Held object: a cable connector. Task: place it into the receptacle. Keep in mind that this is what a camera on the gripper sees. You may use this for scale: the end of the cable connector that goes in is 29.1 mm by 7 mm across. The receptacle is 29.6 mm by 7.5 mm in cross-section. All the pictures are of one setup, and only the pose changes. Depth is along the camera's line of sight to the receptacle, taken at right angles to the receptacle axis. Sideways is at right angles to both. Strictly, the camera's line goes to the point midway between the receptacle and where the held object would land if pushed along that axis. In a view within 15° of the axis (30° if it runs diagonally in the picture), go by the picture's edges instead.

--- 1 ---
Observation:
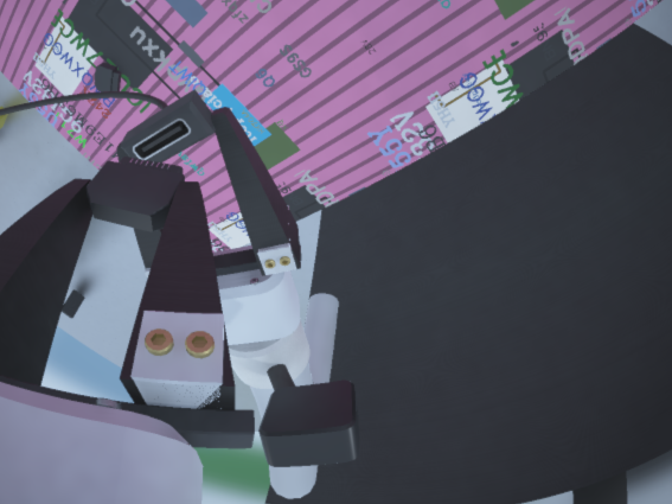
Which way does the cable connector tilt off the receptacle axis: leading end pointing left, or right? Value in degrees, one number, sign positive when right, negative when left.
8

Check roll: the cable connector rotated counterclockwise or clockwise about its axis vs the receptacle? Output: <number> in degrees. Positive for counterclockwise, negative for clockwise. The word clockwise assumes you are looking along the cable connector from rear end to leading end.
-36

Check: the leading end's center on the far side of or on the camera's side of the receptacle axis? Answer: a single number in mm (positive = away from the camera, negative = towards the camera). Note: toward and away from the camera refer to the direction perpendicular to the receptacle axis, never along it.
5.2

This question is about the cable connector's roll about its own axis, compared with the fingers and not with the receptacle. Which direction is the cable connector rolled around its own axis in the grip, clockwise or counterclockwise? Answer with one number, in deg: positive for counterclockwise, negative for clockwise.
-3

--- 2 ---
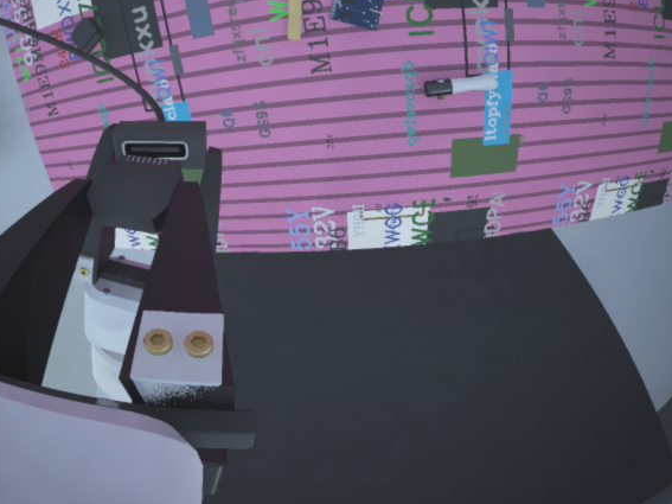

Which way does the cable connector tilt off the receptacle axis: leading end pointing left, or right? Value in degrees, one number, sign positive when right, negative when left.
1

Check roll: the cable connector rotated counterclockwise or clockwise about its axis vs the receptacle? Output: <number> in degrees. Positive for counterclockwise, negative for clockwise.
0

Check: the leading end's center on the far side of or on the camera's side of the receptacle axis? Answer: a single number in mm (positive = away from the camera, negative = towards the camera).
-0.1

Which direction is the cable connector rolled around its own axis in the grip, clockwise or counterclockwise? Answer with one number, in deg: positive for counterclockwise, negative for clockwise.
1
